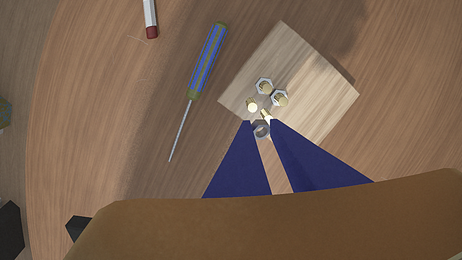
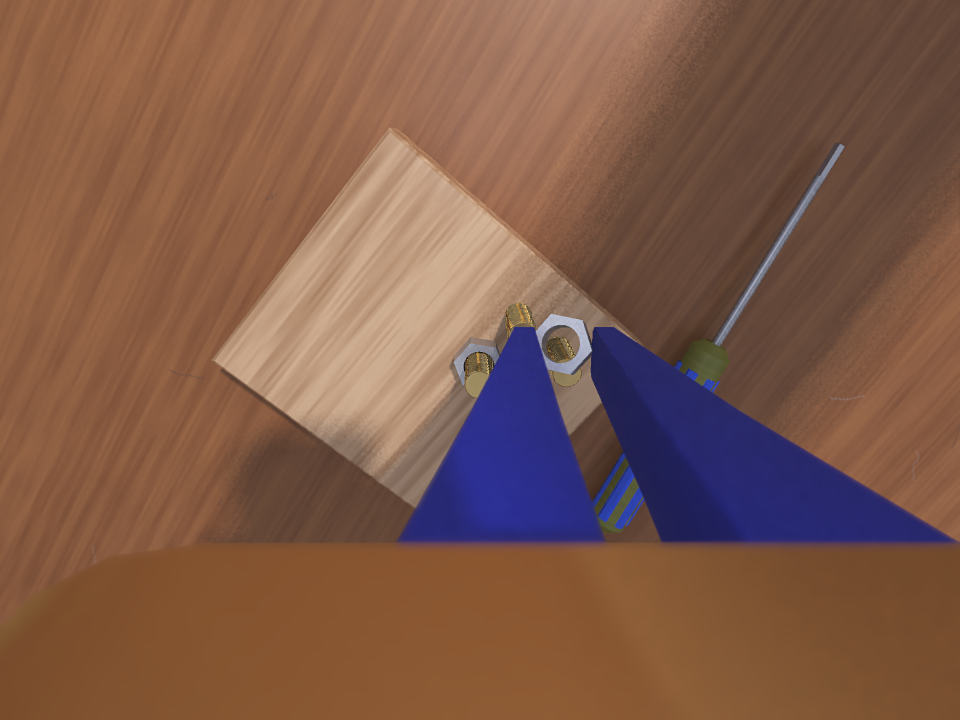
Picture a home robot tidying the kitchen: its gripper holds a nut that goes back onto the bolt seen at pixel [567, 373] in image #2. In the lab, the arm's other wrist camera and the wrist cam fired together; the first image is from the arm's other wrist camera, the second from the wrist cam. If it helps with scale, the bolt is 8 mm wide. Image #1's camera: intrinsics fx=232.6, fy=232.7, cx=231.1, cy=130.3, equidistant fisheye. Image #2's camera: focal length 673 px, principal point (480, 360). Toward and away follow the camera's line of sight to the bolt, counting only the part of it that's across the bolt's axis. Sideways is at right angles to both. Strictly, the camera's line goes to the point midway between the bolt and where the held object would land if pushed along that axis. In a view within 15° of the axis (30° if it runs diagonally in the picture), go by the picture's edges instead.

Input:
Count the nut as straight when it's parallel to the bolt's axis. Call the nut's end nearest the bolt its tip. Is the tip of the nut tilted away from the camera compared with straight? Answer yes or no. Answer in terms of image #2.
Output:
yes

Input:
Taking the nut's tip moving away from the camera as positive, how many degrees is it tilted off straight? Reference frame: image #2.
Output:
25°

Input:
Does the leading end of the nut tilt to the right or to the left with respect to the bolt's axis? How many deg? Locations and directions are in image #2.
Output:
right, 7°

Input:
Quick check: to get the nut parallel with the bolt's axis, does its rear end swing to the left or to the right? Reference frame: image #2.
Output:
right

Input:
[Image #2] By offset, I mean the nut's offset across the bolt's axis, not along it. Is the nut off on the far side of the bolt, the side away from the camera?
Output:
No

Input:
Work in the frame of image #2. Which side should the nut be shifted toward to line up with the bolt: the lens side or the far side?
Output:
the far side
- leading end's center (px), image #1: (258, 126)
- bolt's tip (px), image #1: (252, 107)
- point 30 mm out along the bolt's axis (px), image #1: (256, 118)
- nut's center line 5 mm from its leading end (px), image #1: (260, 130)
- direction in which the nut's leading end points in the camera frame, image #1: [-0.28, -0.60, 0.75]
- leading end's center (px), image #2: (564, 345)
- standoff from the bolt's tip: 11.8 mm
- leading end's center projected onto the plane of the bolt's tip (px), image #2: (559, 332)
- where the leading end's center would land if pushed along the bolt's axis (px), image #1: (256, 121)

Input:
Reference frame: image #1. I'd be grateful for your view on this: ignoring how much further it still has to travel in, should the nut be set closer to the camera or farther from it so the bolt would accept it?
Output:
closer

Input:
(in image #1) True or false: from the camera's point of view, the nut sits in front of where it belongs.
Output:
False

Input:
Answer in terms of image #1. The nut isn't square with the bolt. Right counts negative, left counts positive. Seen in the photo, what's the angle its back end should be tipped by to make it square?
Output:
8°

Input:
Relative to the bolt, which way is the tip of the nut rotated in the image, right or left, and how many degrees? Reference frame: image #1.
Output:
Left, 8 degrees
